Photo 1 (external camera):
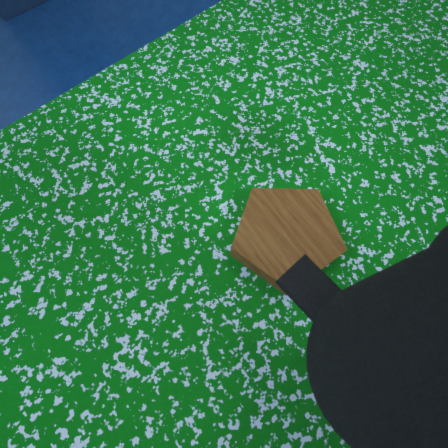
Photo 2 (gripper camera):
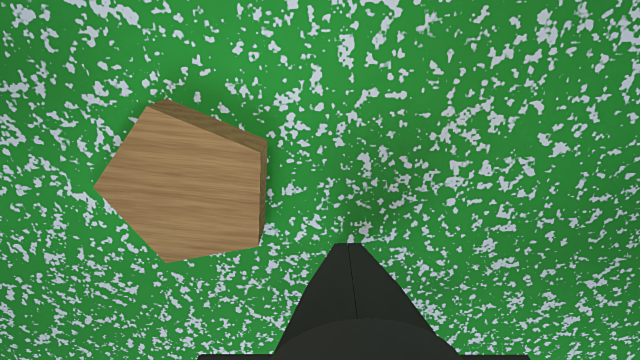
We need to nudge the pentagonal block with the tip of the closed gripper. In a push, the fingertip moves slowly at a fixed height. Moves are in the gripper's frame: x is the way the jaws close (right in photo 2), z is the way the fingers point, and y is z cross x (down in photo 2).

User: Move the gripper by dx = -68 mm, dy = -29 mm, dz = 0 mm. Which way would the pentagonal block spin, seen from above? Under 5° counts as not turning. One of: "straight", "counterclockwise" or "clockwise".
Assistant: clockwise

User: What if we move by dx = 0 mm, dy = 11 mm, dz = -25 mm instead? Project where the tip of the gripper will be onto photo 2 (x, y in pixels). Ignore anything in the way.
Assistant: (351, 310)

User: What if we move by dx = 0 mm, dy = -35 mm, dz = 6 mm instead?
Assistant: (348, 175)

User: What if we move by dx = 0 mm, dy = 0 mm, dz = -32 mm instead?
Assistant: (353, 303)
